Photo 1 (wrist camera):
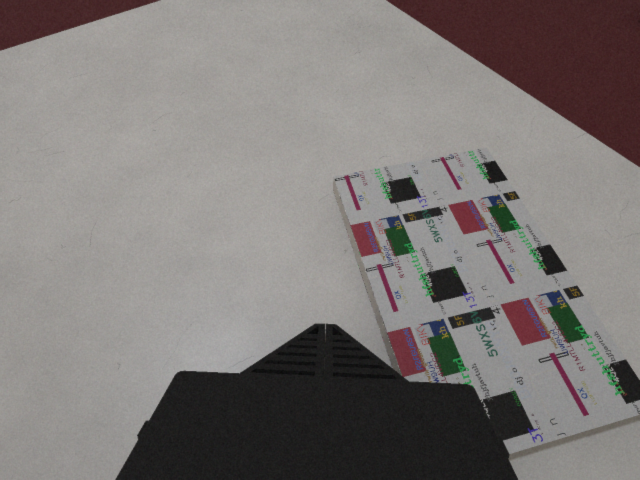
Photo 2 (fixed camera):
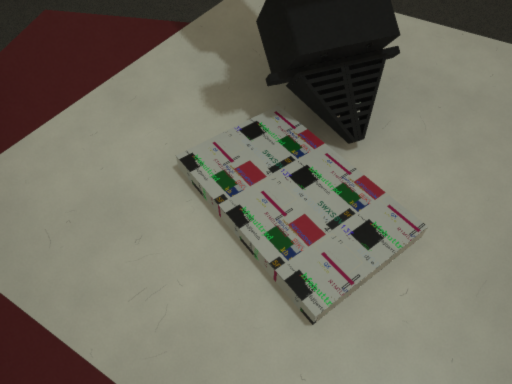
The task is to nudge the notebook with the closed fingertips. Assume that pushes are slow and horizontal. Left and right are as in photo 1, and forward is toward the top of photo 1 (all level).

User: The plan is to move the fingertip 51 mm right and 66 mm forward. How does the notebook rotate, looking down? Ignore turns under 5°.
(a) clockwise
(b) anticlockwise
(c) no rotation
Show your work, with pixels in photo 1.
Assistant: The push goes from [325, 331] to [422, 207].
In photo 1, it goes mostly up.
The center of mass is at [463, 277].
The push's line passes left of the center of mass.
Pushing up, left of the center of mass, turns it clockwise.
Answer: a

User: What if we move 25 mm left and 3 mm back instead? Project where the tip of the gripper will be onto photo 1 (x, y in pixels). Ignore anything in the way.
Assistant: [268, 338]

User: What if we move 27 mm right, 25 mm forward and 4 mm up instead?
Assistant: [383, 274]

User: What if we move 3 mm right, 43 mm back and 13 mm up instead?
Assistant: [336, 444]
